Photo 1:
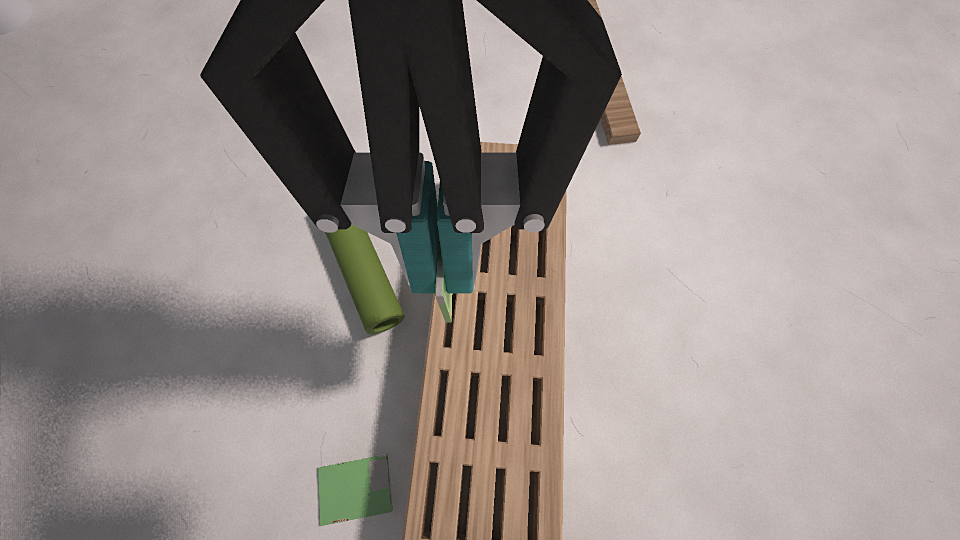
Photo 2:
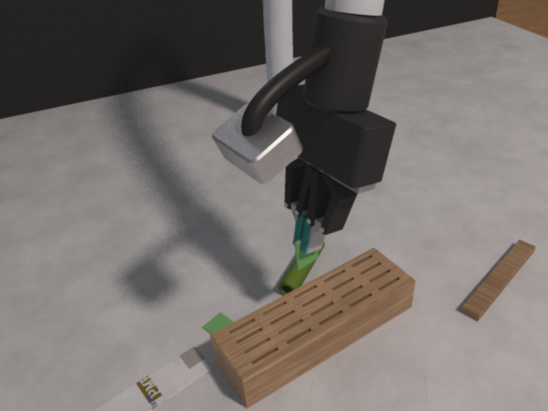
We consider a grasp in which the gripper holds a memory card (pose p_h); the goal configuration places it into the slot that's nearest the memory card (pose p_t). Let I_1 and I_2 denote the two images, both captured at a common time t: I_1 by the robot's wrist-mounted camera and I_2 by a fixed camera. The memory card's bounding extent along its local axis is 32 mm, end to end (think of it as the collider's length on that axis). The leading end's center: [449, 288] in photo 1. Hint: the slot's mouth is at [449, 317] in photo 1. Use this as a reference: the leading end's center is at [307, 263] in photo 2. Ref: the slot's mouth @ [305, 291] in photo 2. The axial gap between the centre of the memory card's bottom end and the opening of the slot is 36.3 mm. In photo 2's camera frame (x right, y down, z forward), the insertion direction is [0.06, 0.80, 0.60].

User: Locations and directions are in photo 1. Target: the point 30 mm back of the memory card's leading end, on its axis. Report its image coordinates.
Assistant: [441, 256]
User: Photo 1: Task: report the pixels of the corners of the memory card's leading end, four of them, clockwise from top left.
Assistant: [447, 256], [453, 256], [451, 322], [445, 322]
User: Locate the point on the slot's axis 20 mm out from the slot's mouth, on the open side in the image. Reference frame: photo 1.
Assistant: [446, 305]
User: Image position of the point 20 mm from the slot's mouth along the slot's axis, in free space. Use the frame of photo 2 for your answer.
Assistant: [304, 276]
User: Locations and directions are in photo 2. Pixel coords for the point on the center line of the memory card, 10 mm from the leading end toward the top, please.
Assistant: [306, 255]
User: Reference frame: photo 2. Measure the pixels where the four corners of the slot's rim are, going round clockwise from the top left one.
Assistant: [293, 296], [315, 284], [317, 286], [295, 298]
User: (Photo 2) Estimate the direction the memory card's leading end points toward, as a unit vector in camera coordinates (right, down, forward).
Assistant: [0.07, 0.80, 0.60]
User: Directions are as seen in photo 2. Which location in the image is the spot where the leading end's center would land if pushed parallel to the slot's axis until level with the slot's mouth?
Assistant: [308, 291]
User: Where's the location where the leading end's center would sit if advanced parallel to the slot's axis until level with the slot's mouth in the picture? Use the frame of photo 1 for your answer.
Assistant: [455, 314]
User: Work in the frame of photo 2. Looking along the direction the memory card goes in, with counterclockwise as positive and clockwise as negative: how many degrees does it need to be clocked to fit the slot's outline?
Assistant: -5°
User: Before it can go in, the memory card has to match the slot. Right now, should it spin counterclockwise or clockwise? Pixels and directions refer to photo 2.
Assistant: clockwise
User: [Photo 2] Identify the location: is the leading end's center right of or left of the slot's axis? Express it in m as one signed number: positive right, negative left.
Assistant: 0.003
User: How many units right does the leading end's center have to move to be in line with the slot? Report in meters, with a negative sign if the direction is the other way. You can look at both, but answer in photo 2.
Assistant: -0.003
